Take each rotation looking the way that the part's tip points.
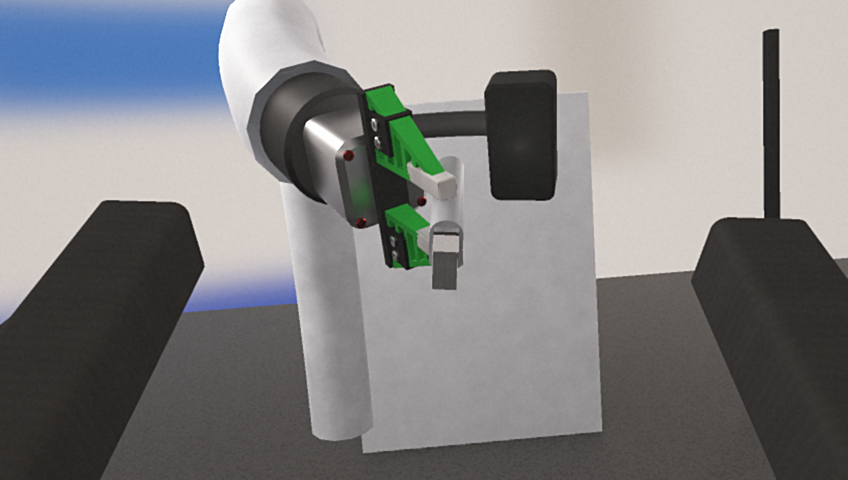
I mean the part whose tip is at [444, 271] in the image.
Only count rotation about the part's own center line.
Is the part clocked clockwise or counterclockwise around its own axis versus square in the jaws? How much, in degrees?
Counterclockwise, 7 deg

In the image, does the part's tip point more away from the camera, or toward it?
Toward
